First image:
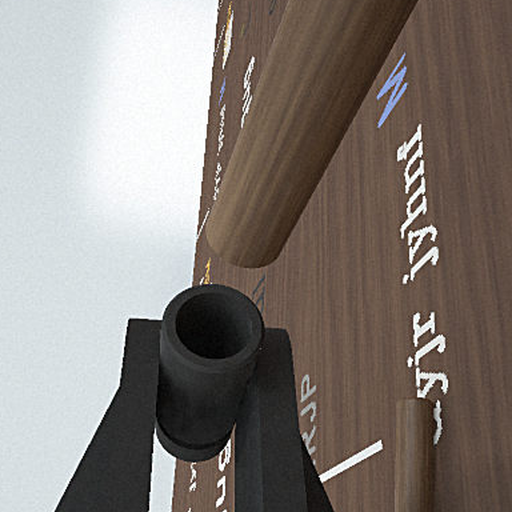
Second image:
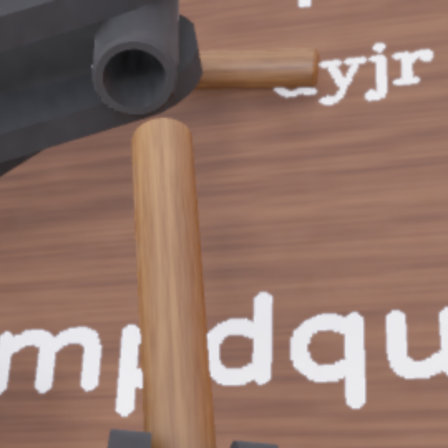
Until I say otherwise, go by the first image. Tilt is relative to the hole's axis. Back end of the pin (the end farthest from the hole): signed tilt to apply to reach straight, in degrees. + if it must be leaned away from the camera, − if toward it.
-3.5°
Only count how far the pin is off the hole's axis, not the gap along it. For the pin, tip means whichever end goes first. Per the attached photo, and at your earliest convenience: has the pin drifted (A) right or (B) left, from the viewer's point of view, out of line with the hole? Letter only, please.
A
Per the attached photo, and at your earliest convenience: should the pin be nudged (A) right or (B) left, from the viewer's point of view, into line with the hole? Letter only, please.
B
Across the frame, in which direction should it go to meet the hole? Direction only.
left
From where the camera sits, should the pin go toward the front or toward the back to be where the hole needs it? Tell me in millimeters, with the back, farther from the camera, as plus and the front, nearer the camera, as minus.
-3.4 mm
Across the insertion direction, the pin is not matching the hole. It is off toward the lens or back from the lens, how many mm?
Back from the lens, 3.4 mm.
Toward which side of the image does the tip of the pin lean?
Left
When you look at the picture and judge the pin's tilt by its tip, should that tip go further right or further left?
The tip should go further right.
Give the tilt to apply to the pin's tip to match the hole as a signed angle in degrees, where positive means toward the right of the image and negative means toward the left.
+8.1°
